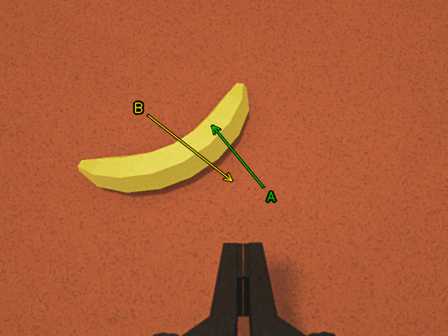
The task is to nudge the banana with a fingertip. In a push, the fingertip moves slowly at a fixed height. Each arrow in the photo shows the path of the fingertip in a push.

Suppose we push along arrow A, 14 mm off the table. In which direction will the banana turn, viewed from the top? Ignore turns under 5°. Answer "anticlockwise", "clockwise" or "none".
anticlockwise
